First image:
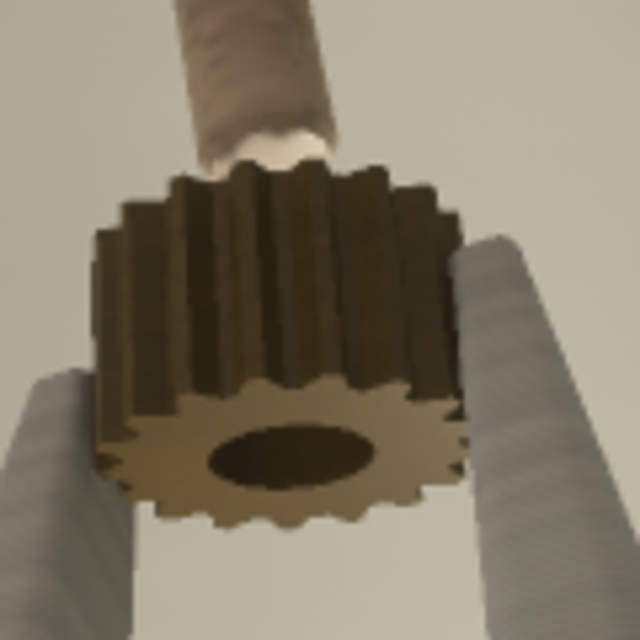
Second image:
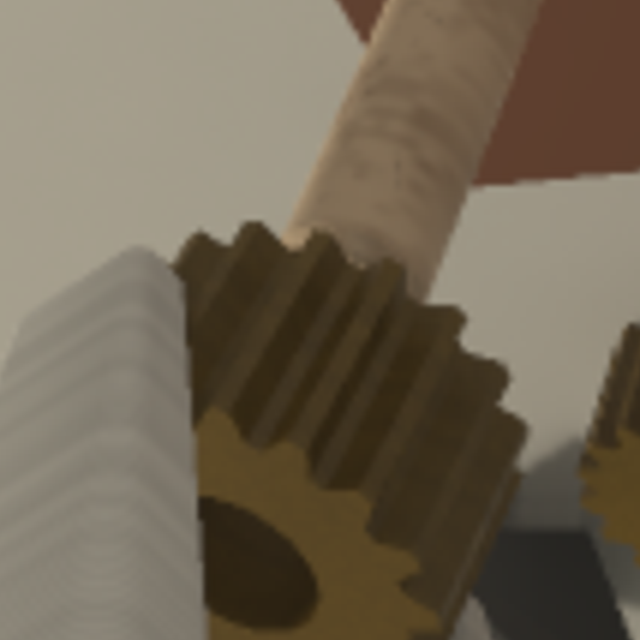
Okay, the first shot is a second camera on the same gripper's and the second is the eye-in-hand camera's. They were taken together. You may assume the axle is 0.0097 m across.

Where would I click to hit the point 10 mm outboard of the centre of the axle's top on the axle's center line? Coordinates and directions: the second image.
(290, 423)
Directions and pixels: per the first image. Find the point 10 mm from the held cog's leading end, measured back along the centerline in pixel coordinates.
(287, 397)
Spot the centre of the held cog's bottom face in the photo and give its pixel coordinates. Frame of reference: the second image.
(332, 381)
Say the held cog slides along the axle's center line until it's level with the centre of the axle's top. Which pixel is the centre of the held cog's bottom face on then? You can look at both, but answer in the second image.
(371, 283)
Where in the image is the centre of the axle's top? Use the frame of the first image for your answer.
(270, 161)
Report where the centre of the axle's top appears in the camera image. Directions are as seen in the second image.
(344, 290)
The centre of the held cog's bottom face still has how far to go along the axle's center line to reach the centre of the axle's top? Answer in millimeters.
7 mm
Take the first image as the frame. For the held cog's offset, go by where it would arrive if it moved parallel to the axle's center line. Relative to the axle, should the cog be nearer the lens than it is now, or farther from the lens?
Farther
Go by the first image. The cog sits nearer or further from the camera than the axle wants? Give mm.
Nearer, 2 mm.
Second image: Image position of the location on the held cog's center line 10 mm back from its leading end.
(261, 511)
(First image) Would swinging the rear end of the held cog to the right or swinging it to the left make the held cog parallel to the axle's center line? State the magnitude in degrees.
Right, 6°
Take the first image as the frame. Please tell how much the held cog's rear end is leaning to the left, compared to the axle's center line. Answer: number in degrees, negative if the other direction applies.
6
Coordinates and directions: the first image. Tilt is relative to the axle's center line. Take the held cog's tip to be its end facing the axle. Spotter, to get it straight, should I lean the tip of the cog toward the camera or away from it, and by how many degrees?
Away from the camera, 2°
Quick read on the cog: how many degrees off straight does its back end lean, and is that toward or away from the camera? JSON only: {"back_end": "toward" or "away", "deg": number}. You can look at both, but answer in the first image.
{"back_end": "away", "deg": 2}
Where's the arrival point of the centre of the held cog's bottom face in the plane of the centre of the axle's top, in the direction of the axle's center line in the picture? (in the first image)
(259, 146)
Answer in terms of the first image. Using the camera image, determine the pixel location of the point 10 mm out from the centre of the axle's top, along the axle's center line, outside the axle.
(295, 296)
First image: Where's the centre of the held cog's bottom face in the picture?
(277, 247)
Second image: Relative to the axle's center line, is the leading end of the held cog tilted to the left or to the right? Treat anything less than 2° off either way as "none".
Right
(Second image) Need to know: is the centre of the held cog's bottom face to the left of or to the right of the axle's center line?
Right
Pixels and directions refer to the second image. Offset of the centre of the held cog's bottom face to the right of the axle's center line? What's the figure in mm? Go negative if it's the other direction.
1
